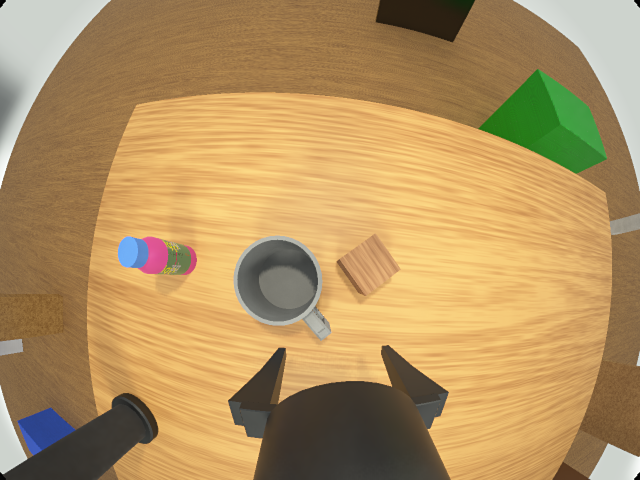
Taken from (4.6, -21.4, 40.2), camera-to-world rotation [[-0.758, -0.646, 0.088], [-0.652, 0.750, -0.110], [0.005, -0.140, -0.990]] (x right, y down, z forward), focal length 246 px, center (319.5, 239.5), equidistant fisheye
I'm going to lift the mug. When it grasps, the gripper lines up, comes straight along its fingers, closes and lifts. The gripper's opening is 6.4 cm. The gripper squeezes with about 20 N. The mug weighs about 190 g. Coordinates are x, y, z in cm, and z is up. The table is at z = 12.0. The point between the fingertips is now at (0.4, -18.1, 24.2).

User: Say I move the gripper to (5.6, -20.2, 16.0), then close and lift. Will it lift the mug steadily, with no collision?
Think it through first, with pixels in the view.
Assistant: Open fingertips: (270, 276) and (335, 276)
Their height above the table: 4.0 cm
Way in: clear.
The fingers overlap it by 4.3 cm from their tips.
Width at the pads: 0.6 cm
Once gripped, the pads press on it about 5° from head-on.
Weight: about 190 g
Center of mass: (288, 284)
The pads can hold that.
Answer: Yes

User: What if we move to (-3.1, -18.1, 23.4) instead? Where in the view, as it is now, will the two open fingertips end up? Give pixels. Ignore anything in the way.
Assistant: (325, 378) and (411, 371)

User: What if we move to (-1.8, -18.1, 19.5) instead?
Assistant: (312, 350) and (385, 347)
